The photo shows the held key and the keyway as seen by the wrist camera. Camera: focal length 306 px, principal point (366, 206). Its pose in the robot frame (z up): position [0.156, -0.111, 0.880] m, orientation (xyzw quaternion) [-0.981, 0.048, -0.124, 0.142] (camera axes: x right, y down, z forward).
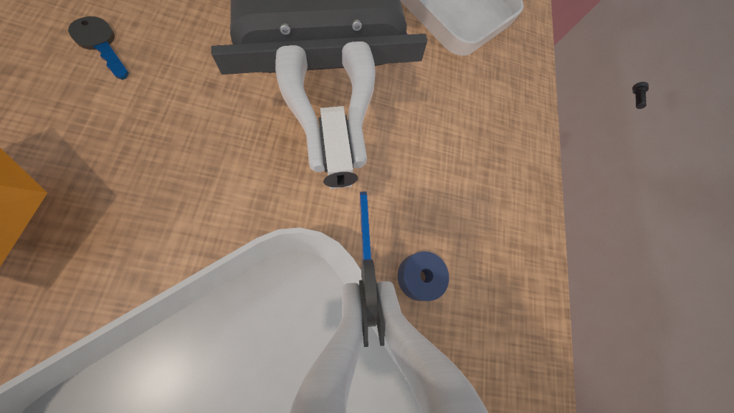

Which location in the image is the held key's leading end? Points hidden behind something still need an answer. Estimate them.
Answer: (362, 193)
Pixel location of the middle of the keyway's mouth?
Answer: (340, 180)
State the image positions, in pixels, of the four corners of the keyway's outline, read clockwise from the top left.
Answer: (336, 175), (344, 174), (344, 184), (337, 185)
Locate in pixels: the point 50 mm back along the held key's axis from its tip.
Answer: (370, 324)
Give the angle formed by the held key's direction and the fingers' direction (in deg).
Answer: 48°
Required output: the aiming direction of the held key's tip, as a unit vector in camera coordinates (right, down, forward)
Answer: [-0.06, -0.92, 0.39]
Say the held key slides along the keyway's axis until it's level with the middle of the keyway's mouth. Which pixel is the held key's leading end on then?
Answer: (359, 173)
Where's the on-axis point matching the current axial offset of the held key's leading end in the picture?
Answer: (343, 199)
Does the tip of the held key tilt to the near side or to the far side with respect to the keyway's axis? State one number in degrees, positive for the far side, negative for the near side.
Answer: 3
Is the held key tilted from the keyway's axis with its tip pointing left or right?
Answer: Right
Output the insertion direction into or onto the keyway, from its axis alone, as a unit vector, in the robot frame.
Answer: [0.00, 1.00, -0.09]
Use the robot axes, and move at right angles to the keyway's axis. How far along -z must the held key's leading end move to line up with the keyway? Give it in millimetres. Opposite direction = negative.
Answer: 5
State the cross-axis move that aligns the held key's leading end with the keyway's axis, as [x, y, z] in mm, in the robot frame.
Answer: [-7.3, -0.5, -5.3]
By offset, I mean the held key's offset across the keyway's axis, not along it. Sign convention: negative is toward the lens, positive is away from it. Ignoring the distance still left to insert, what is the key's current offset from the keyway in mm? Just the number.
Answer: -3
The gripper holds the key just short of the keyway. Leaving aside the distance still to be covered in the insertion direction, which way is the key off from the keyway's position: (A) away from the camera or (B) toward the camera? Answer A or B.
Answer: B
